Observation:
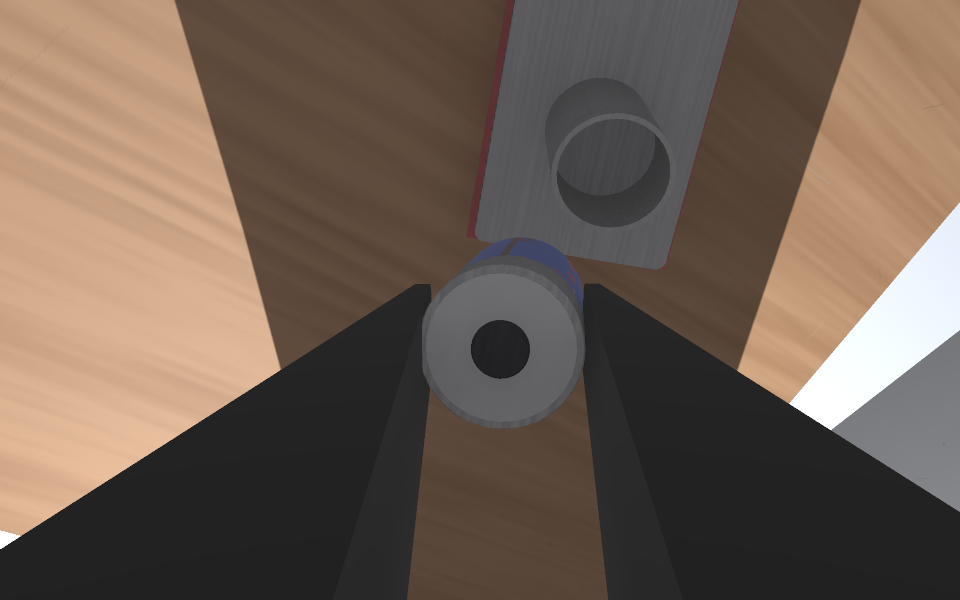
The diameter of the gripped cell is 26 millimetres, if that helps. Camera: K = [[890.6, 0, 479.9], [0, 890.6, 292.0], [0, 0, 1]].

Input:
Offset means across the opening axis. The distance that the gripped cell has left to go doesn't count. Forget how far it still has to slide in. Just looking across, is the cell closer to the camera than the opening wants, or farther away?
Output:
farther away

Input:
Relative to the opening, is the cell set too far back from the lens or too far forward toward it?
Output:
Too far back from the lens, 11.9 mm.

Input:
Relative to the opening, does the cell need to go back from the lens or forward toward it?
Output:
Forward toward the lens, 11.9 mm.

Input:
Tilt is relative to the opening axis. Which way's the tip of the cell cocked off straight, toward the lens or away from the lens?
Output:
Away

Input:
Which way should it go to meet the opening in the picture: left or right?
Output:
Right

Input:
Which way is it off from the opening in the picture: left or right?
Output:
Left
